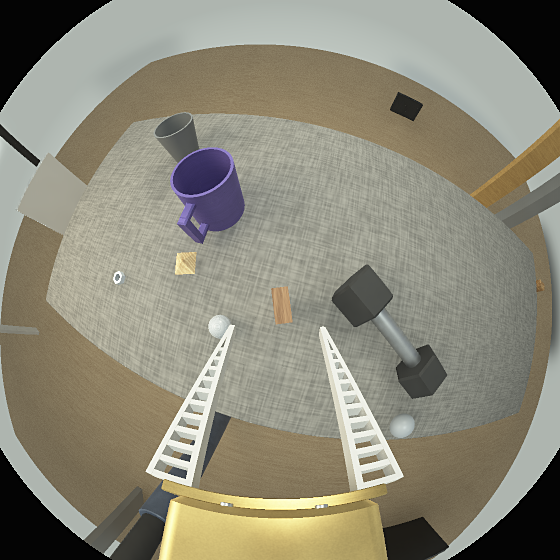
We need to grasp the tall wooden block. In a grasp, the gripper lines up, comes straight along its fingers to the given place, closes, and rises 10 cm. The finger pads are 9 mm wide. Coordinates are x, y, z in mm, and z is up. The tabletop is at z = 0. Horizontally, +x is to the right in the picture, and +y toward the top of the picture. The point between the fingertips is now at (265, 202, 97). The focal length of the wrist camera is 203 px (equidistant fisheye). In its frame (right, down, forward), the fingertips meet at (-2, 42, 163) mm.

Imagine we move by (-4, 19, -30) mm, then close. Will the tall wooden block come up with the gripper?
Yes

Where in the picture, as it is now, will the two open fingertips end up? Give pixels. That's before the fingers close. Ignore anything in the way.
(237, 308) and (309, 310)

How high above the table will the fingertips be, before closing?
66 mm
